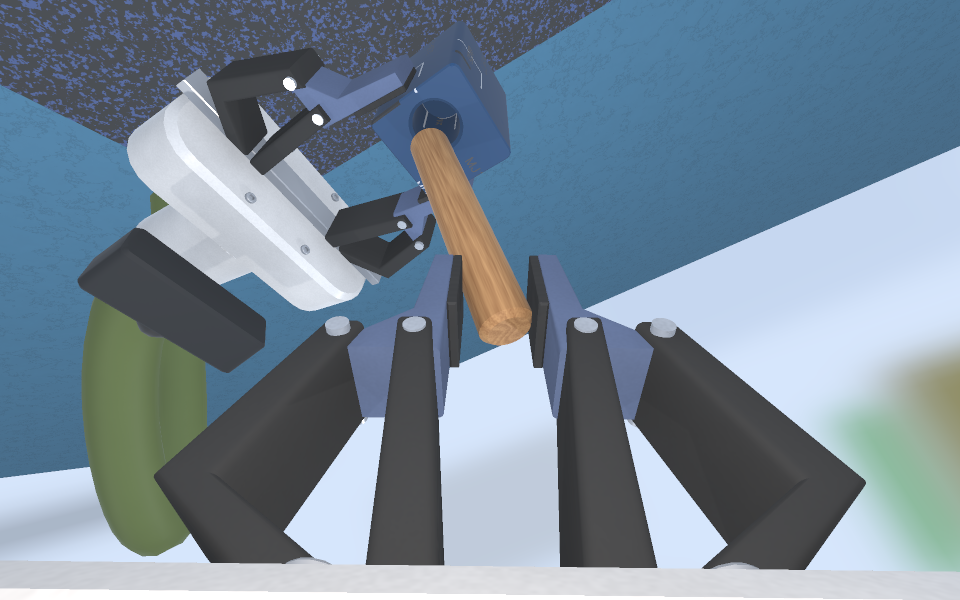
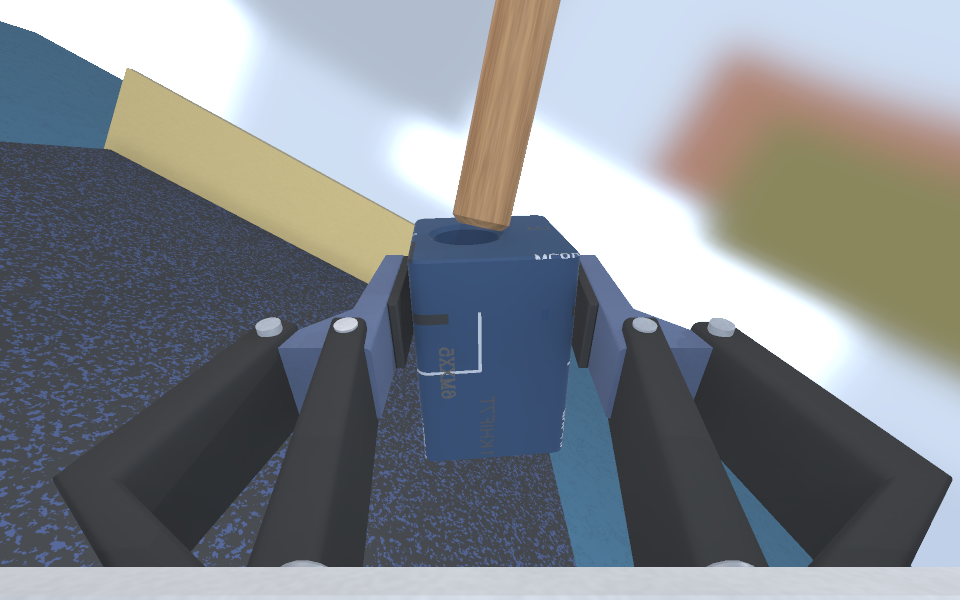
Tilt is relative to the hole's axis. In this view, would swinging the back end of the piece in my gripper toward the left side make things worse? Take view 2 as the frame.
No
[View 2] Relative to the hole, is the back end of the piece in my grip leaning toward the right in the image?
Yes
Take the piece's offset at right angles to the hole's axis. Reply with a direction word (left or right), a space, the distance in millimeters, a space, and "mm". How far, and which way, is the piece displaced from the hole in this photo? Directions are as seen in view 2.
right 3.6 mm
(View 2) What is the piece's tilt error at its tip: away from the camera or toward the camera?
The tip is off by 13° toward the camera.
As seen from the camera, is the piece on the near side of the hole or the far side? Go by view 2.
near
